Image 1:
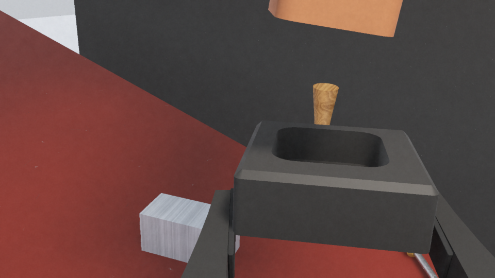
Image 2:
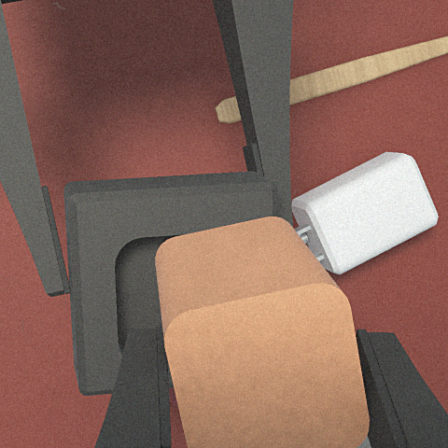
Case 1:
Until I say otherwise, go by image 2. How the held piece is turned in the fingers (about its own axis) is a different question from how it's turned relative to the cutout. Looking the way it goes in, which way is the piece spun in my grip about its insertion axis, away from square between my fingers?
Counterclockwise
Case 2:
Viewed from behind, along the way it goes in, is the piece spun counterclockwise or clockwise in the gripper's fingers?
counterclockwise
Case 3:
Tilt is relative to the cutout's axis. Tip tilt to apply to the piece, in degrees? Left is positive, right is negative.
+7°
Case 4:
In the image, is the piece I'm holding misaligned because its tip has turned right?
Yes
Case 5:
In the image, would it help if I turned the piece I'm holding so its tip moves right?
No
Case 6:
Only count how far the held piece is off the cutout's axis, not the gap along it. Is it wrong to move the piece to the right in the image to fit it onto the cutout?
Yes
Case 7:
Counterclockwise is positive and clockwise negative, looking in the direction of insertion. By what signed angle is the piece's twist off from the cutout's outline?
+10°
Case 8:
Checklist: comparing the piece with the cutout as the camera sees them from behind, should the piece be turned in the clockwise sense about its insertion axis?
Yes
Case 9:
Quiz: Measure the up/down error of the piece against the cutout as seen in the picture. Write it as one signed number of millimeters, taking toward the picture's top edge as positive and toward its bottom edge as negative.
+11.0 mm
